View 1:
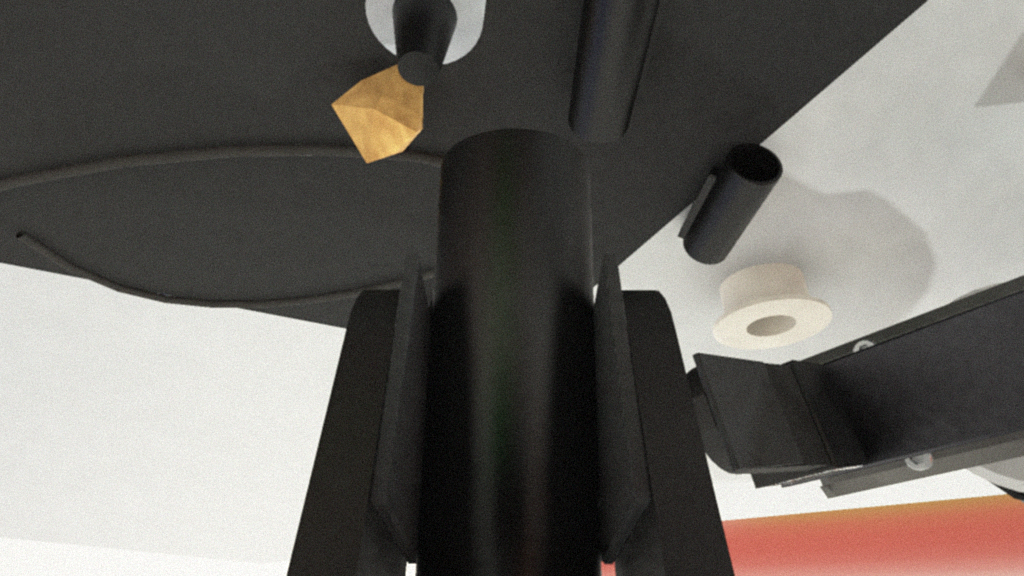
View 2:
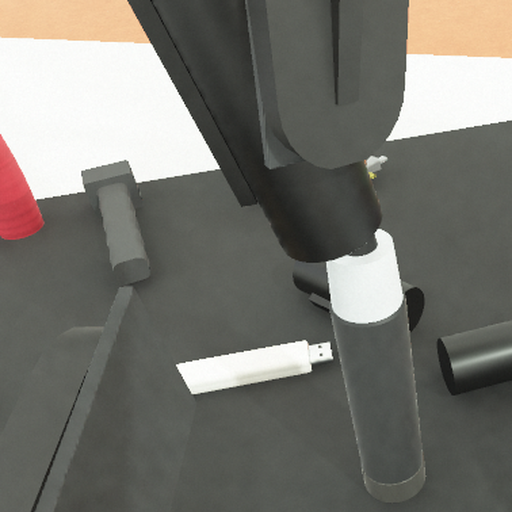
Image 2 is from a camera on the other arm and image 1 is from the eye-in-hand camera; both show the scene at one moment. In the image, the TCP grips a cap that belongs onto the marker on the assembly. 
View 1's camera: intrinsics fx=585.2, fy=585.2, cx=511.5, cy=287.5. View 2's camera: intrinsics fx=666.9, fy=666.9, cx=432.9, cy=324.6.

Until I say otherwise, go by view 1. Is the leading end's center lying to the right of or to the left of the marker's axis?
Right

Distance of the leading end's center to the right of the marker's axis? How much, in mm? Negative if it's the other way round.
11.0

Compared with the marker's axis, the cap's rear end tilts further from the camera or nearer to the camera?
Further

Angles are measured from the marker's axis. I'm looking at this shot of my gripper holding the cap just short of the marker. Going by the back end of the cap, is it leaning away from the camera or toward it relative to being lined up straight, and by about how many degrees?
Away from the camera, 11.9°

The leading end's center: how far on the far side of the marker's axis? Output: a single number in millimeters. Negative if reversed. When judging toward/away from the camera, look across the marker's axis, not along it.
9.1

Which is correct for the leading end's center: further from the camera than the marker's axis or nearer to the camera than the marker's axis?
Further

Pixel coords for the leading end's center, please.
[515, 169]

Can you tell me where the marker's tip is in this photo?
[418, 69]

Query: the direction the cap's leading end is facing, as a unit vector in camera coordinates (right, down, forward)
[0.02, -0.95, 0.32]

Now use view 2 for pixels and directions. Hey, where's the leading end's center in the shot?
[331, 227]

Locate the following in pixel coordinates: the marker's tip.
[352, 205]

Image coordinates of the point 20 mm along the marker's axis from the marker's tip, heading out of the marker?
[335, 95]

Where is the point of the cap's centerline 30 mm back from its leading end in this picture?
[251, 45]

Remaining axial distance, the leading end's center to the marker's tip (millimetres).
4.5 mm

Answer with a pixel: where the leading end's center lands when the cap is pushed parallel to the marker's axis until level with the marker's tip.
[336, 250]

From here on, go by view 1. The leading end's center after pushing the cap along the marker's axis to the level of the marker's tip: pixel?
[515, 140]
